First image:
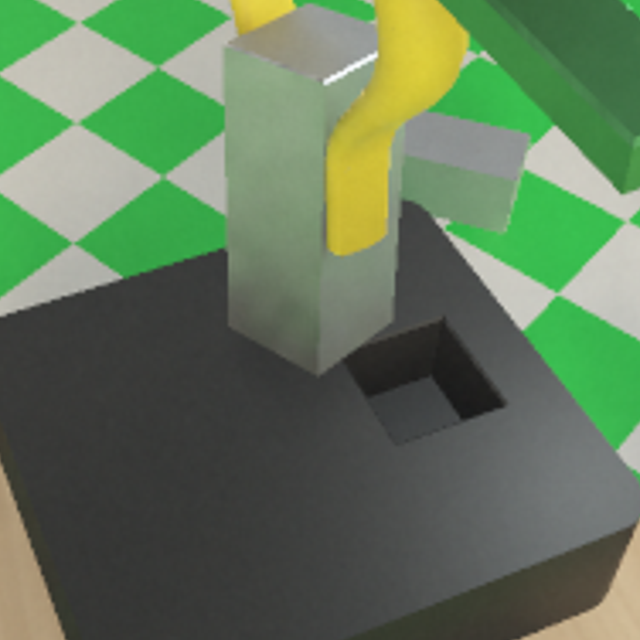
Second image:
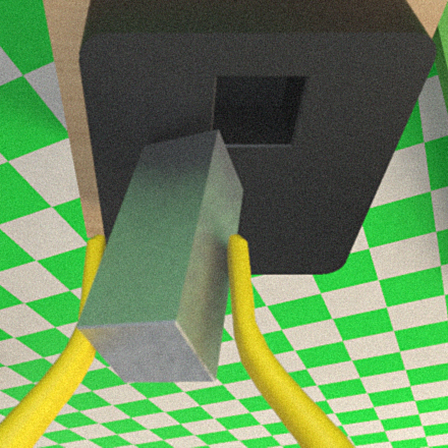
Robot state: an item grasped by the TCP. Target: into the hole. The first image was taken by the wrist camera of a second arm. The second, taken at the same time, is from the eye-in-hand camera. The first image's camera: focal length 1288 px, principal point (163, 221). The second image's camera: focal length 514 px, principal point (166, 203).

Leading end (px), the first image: (310, 325)
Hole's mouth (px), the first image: (420, 377)
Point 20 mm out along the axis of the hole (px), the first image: (437, 289)
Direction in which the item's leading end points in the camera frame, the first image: [0.05, 0.84, 0.54]
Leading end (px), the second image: (194, 167)
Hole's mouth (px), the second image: (256, 113)
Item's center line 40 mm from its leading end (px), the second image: (157, 312)
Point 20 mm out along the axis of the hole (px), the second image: (268, 179)
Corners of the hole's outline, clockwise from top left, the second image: (217, 78), (307, 77), (291, 145), (211, 145)
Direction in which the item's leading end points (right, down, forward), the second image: [0.20, -0.69, 0.70]
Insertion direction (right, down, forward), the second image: [0.00, -0.74, 0.67]
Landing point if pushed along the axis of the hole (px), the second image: (194, 156)
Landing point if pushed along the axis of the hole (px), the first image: (309, 341)

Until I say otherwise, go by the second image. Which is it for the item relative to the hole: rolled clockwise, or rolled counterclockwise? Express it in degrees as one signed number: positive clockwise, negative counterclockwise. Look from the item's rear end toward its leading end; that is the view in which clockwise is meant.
-23

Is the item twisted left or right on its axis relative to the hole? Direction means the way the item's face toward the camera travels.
Left

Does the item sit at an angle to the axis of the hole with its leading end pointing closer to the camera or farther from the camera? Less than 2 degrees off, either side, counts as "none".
Farther

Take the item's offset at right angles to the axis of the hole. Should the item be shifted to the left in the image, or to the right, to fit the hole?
It should be shifted to the right.

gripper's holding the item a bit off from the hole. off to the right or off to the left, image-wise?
to the left

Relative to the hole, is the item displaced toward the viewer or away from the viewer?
Away from the viewer

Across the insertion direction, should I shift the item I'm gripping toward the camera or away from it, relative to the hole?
I should shift it toward the camera.

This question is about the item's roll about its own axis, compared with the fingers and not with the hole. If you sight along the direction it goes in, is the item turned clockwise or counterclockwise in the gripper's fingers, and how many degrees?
Counterclockwise, 23 degrees

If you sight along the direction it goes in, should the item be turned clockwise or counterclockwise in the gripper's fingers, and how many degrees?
Clockwise, 23 degrees

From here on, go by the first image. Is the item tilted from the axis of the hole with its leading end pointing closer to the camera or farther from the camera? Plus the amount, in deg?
Closer, 11 degrees

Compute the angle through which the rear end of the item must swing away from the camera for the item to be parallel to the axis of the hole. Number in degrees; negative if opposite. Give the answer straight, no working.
-11
